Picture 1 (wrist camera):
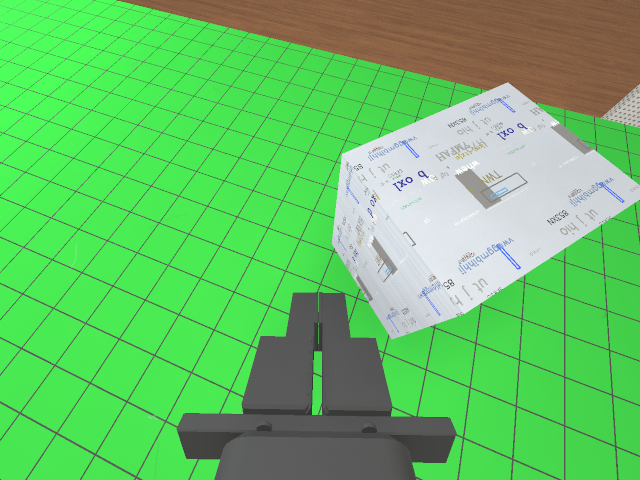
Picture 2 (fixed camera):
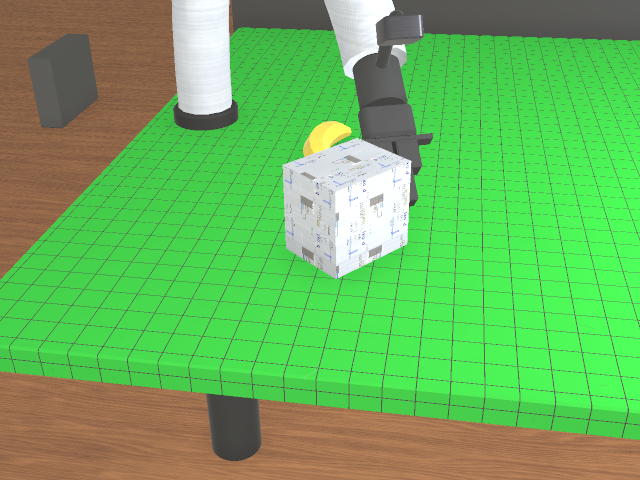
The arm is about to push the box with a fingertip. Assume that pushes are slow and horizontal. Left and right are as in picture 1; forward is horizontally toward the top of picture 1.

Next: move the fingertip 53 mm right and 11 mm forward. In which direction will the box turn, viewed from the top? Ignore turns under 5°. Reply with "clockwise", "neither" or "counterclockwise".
counterclockwise
